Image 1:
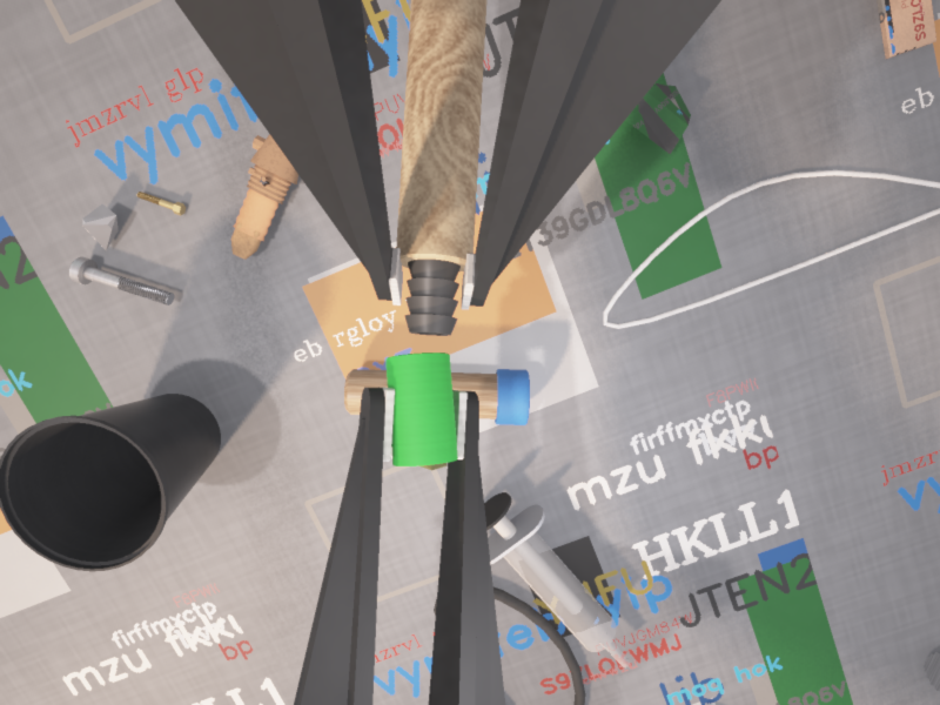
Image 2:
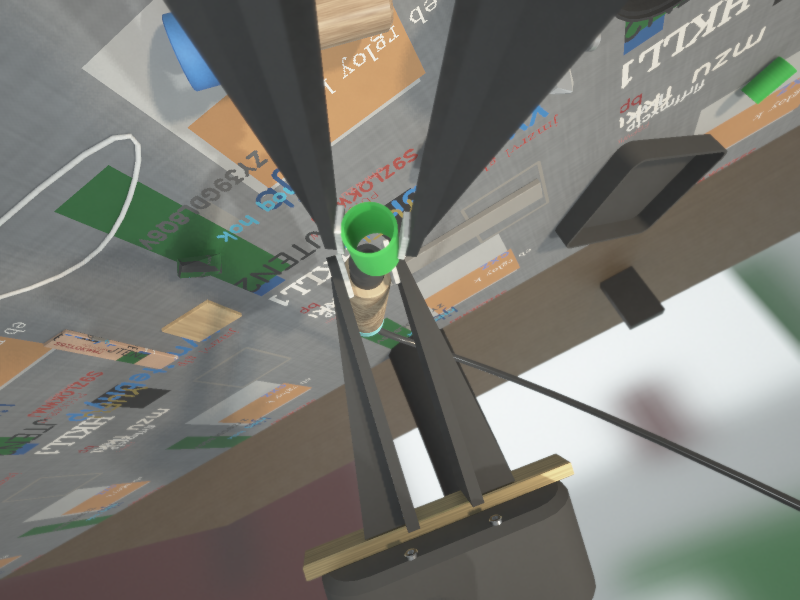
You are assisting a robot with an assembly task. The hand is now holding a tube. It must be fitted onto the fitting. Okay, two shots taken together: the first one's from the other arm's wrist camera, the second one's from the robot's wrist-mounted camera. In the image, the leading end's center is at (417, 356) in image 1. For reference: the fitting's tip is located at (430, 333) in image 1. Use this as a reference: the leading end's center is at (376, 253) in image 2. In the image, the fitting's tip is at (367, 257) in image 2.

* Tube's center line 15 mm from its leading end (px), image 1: (421, 412)
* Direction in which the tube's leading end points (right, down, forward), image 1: [-0.08, -0.99, 0.10]
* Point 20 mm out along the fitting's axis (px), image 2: (367, 236)
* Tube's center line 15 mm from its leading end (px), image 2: (372, 241)
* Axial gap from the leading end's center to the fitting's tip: 6.3 mm
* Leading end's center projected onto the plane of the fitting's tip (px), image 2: (376, 259)
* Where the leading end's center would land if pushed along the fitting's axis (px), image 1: (419, 332)
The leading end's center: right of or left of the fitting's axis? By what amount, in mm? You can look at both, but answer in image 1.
3.0 mm left
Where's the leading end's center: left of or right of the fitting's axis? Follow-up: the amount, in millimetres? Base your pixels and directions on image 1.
3.0 mm left
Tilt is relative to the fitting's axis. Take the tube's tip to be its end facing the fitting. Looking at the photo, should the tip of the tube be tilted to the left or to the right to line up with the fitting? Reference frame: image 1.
To the right.
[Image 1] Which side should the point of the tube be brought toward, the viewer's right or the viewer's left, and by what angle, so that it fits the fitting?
The viewer's right, 7°
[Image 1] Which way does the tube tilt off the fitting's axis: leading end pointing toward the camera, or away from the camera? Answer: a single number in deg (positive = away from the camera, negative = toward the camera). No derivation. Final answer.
4
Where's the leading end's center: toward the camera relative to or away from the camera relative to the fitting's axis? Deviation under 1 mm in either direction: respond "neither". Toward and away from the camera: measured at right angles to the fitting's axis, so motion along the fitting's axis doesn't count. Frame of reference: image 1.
Toward
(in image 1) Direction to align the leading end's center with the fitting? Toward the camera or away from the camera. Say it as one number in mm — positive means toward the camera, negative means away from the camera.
-1.4
